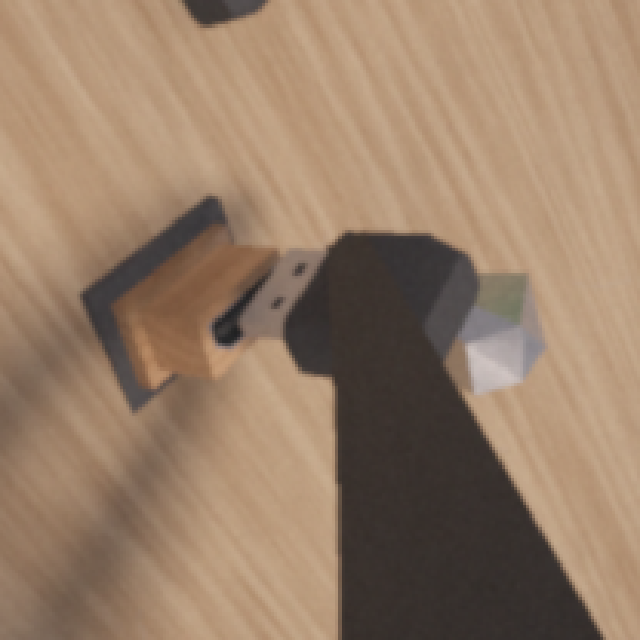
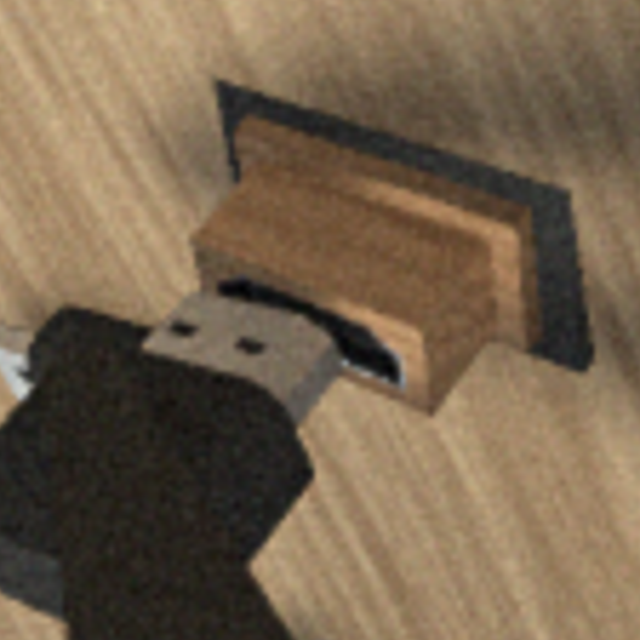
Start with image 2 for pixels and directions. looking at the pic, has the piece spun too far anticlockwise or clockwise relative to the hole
anticlockwise
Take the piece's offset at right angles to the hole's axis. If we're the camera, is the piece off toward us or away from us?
away from us
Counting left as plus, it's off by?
3 mm
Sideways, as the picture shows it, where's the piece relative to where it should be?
Too far left
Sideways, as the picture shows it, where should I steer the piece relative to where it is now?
Further right
